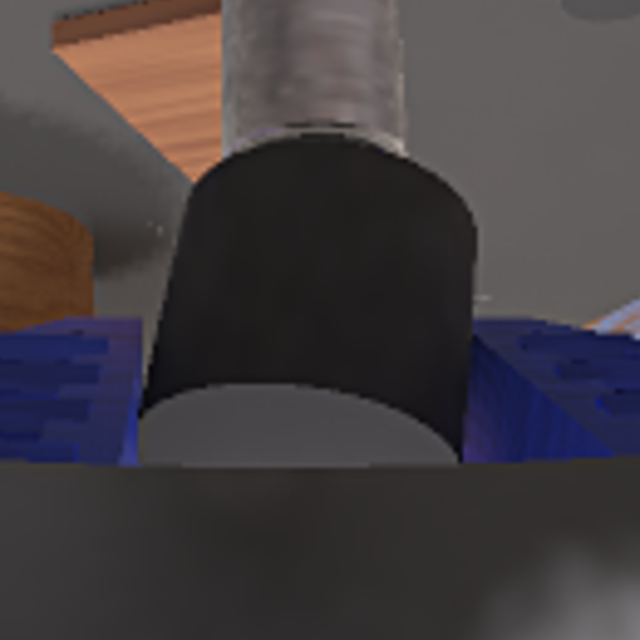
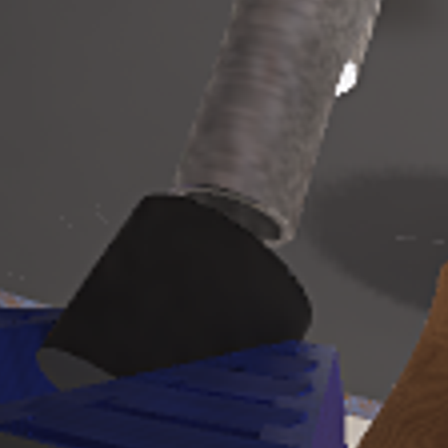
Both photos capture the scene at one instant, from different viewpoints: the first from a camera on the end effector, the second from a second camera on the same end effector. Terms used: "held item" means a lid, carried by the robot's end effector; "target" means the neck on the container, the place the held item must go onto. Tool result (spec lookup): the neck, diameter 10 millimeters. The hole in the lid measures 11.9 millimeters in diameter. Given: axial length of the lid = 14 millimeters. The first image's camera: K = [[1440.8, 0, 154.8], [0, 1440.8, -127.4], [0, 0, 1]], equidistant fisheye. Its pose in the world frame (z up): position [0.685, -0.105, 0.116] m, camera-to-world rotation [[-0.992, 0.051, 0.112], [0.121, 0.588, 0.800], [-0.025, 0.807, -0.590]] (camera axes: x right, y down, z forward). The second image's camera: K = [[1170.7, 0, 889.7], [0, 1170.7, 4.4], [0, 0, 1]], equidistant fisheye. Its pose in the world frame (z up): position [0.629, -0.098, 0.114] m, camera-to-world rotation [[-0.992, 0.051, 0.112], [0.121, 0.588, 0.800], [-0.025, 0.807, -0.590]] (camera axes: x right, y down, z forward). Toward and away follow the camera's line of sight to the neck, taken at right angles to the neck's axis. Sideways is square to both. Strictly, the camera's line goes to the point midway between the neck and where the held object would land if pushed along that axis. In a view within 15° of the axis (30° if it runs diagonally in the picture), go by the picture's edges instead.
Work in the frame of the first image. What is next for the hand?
Swing the lid's rear end 8 degrees right and 15 degrees away from the camera, pivoting on its leading end. Move the lid 0.7 mm left. Then guide it straight on.
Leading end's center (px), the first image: (330, 229)
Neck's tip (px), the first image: (314, 165)
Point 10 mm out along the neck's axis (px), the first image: (319, 344)
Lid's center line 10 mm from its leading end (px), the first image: (306, 394)
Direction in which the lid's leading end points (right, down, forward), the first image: [0.19, -0.63, 0.75]
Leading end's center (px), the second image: (224, 264)
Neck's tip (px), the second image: (230, 218)
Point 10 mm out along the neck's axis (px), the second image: (195, 344)
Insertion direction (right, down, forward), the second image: [0.02, -0.81, 0.59]
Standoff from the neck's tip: 3.7 mm
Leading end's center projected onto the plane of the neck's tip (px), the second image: (237, 218)
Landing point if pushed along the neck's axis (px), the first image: (328, 165)
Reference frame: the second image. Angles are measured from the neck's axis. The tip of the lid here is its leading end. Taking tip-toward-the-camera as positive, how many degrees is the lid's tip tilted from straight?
-6 degrees
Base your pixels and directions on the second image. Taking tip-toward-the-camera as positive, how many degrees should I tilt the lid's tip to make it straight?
6 degrees
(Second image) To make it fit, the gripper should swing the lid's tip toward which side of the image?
Left
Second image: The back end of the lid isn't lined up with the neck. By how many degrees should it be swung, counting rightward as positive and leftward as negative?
+16°
